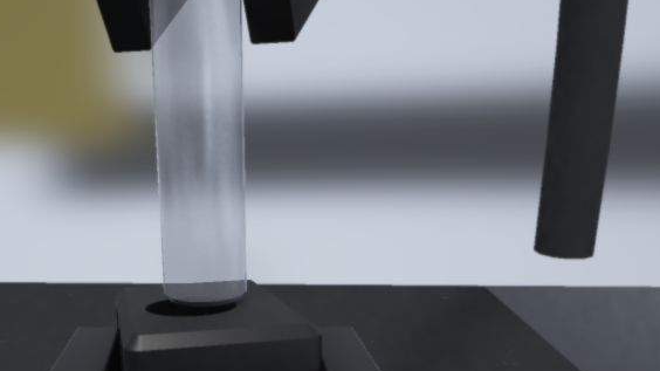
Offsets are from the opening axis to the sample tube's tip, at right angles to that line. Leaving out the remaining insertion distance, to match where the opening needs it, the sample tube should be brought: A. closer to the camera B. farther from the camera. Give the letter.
A

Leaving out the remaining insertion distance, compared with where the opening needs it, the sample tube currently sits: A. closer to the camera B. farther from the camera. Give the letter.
B

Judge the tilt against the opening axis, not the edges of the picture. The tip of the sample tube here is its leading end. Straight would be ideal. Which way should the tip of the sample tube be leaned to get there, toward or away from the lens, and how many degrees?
Toward the lens, 5°

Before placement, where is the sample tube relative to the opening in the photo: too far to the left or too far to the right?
It's too far to the right.
